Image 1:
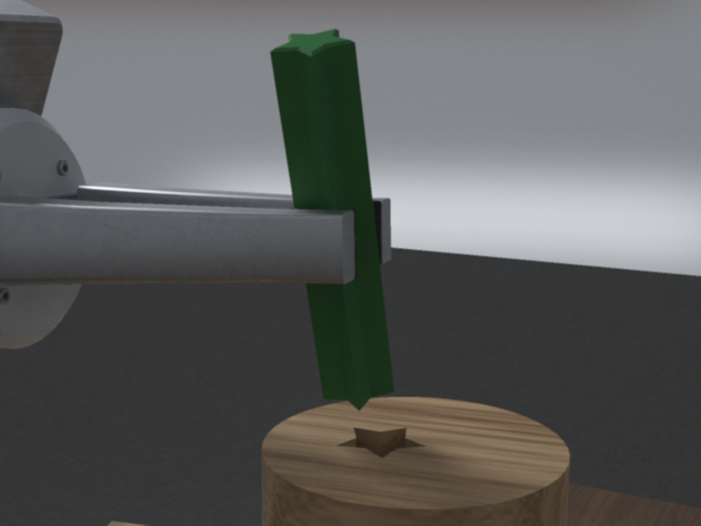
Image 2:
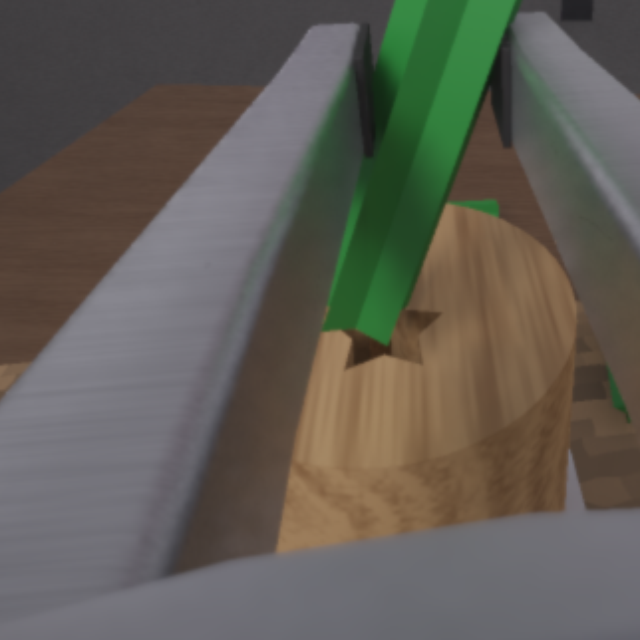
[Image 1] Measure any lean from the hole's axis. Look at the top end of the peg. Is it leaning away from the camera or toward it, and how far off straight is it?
Toward the camera, 18 degrees

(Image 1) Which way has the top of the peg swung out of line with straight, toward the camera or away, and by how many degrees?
Toward the camera, 18°

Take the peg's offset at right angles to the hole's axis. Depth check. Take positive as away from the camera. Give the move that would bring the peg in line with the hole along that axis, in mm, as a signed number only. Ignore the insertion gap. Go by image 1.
-7.1

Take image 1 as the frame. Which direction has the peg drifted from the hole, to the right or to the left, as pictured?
It has drifted to the left.

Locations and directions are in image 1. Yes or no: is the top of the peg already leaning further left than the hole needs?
yes

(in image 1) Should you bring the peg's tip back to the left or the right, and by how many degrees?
The left, 6°
